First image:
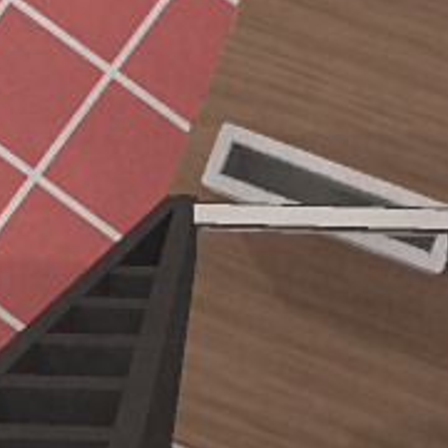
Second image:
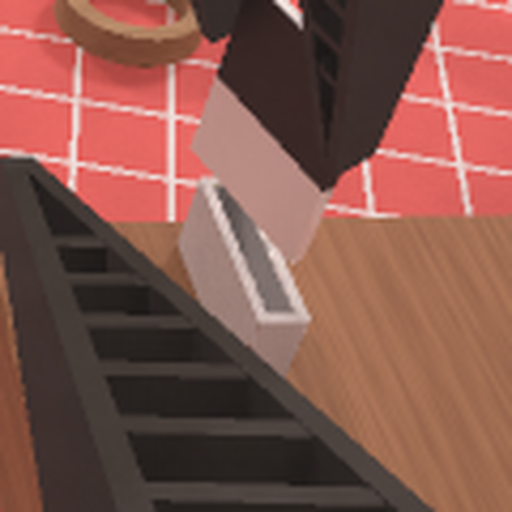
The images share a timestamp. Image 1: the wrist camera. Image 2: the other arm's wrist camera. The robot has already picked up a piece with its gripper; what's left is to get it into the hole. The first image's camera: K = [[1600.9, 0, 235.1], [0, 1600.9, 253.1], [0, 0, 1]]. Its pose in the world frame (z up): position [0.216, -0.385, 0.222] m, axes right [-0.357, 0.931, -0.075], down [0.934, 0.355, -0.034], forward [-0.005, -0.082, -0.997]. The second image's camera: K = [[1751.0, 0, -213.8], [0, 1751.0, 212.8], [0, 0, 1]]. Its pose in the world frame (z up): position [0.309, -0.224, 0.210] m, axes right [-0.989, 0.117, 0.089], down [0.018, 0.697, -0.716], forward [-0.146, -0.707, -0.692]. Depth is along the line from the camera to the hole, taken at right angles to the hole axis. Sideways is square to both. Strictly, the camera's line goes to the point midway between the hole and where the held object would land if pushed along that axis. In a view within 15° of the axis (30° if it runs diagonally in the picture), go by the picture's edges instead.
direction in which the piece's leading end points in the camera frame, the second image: [-0.08, 0.68, 0.73]

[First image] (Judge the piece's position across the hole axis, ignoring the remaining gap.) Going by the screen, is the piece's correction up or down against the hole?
The correction is up on the screen.

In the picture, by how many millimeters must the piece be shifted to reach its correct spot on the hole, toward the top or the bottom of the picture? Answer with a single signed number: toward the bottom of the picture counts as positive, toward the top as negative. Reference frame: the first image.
-3.5 mm
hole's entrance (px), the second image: [253, 246]
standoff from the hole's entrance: 8.7 mm
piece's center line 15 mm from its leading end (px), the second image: [274, 127]

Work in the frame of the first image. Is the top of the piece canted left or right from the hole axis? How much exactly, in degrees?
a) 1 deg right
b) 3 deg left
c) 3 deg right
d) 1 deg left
c

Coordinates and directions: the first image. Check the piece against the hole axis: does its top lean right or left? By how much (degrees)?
3 deg right
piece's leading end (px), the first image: [317, 223]
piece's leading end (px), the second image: [244, 203]
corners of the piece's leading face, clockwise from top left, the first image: [208, 211], [427, 216], [427, 235], [207, 230]
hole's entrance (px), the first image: [331, 197]
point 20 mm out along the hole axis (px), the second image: [293, 143]

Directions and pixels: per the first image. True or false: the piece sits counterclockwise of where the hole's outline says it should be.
True.

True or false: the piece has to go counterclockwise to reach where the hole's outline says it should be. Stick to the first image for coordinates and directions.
False.
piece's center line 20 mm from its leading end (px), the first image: [322, 219]
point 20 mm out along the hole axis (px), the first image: [328, 183]
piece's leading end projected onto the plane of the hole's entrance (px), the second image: [228, 246]

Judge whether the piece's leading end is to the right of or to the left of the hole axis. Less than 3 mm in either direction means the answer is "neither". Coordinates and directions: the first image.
neither

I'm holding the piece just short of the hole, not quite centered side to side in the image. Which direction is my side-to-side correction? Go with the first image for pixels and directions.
Rightward.

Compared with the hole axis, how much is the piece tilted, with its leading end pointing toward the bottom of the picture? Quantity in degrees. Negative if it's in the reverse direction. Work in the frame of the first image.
-2
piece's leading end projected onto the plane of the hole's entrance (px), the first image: [319, 227]

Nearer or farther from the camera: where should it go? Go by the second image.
farther

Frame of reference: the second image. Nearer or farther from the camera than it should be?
nearer
